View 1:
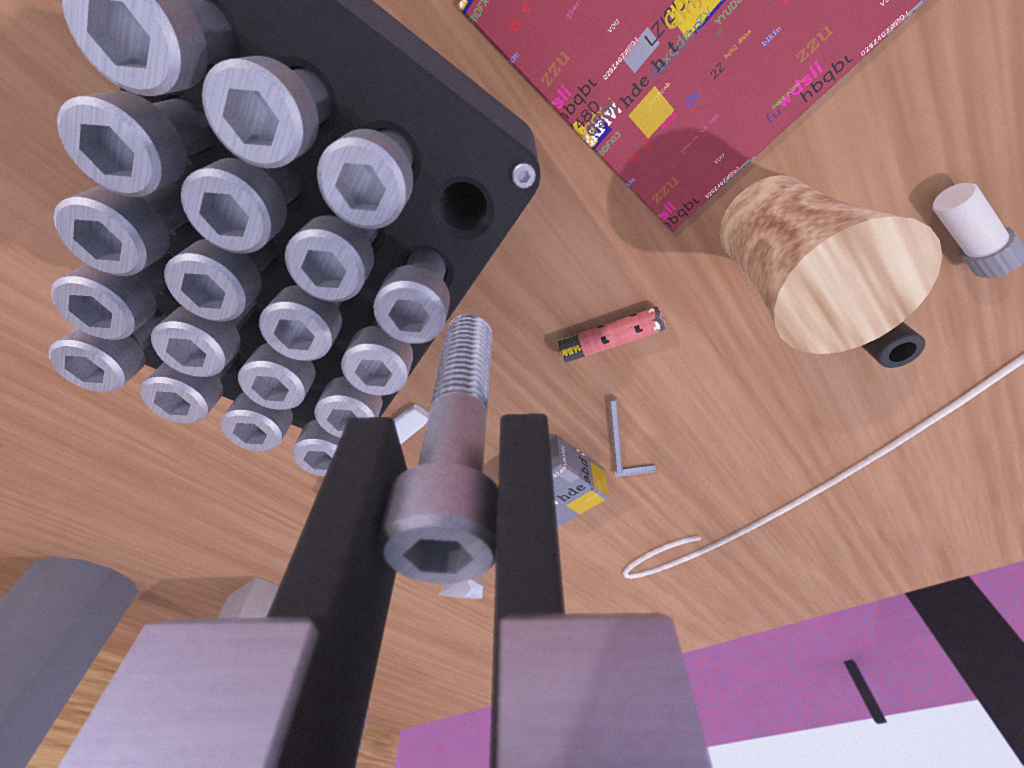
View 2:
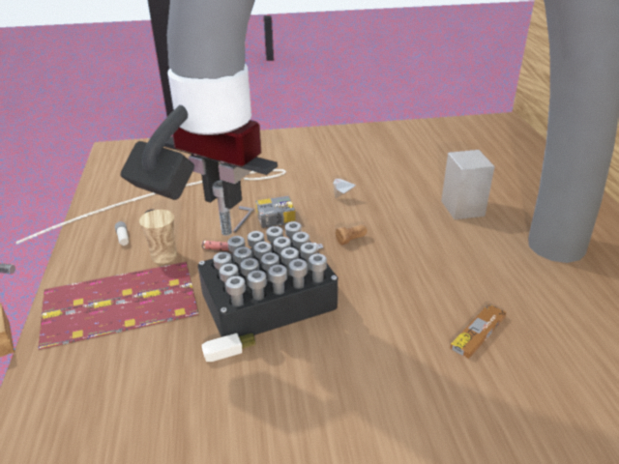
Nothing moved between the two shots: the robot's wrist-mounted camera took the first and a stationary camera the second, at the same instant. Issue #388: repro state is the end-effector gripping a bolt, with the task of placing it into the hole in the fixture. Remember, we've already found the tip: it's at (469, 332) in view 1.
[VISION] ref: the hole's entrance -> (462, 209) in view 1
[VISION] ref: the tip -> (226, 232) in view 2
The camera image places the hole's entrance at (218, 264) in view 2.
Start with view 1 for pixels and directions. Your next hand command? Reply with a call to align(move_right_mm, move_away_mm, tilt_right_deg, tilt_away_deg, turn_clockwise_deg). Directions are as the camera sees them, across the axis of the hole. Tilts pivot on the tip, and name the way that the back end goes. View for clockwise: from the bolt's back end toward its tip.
align(-7.8, -20.9, 0, 0, 0)
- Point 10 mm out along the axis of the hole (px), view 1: (459, 221)
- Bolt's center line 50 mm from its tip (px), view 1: (447, 491)
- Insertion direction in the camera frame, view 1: [0.00, -0.63, 0.78]
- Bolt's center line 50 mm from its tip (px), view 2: (222, 194)
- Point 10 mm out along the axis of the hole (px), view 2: (217, 257)
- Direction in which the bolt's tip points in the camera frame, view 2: [0.01, 0.82, 0.58]
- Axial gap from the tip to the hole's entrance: 28.3 mm
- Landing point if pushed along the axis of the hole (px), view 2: (229, 253)
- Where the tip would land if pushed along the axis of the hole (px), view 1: (476, 282)
